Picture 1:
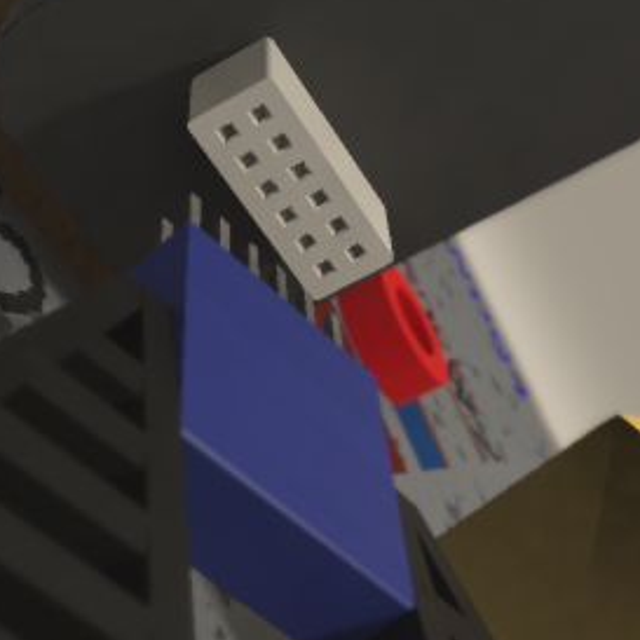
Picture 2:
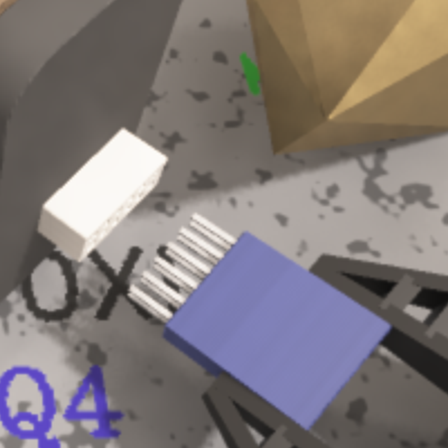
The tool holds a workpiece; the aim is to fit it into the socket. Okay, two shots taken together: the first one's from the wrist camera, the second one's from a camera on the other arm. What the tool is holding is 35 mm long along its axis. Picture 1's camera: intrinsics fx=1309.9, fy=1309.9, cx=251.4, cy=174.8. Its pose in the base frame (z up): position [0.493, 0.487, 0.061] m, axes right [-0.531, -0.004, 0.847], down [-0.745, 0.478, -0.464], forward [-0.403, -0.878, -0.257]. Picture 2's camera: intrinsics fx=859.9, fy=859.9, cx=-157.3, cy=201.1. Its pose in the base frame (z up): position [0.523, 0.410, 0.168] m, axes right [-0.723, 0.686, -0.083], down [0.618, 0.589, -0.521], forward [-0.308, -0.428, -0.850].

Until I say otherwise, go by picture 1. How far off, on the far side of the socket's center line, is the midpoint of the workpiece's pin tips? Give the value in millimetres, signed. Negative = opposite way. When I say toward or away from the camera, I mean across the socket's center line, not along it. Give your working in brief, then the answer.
Picture 1: leading end at x=248, y=272, socket at x=293, y=194
Picture 2: leading end at x=161, y=255, socket at x=123, y=210
Let g be the gap along the axis, d the offset away from picture 1's camera, and s the offset to the right in picture 1
s ≈ -4.2 mm
In picture 1 it looks 6.7 mm out along the axis: 0.5 g + 0.87 d + 0.03 s = 6.7
In picture 2 it looks 10.0 mm out along the axis: 0.98 g + 0.16 d - 0.09 s = 10.0
Solving: g = 9.4 mm, d = 2.4 mm
So: 2.4
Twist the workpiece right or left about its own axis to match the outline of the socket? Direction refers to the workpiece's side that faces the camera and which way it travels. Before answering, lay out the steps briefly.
Across its leading end, its midline runs from x=230, y=287 to x=267, y=256
Matched to the socket, that would run from x=227, y=284 to x=270, y=260
So it's rolled about 13° left
So: right
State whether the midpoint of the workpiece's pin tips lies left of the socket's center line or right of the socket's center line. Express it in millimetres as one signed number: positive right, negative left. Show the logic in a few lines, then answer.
Leading end at x=248, y=272, socket at x=293, y=194
Gap along the axis ≈ 9.4 mm
Pushed straight in, it lands at x=249, y=218
Its miss has a component of 45.0 px left
Scale that way ≈ 10.58 px/mm
Offset = 45.0 / 10.58 = 4.3 mm
So: -4.3
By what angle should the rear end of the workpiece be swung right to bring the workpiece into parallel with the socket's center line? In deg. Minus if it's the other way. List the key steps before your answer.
Leading end at x=248, y=272
30 mm back along its center line: x=257, y=507
If it were straight, that would be at x=248, y=512
The difference has a component of 9.8 px right
At about 14.56 px/mm, that's 9.8 / 14.56 = 0.7 mm
Its rear end leans asin(0.7 / 30) = 1° that way, so its leading end points left
So: -1
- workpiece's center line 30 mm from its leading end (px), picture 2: x=317, y=364
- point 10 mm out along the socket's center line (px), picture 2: x=170, y=244
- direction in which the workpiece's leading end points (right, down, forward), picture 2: [-0.69, -0.57, 0.45]
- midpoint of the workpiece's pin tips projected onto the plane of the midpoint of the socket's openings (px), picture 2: x=118, y=223
